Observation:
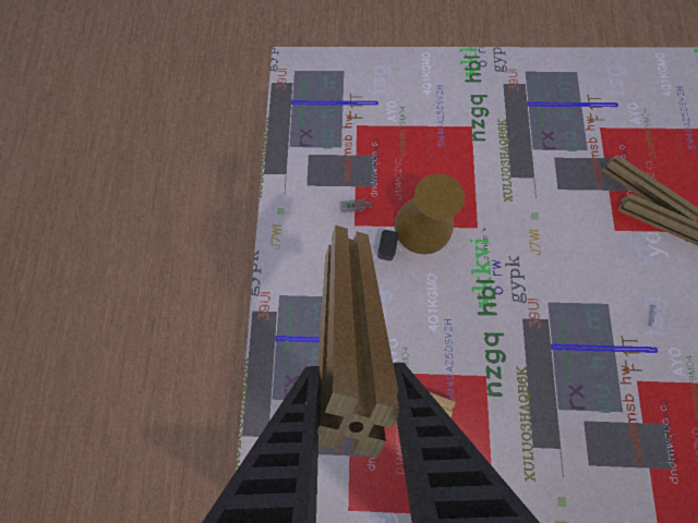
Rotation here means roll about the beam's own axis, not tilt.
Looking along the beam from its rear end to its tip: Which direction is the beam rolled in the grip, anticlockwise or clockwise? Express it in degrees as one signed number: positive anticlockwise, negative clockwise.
-21
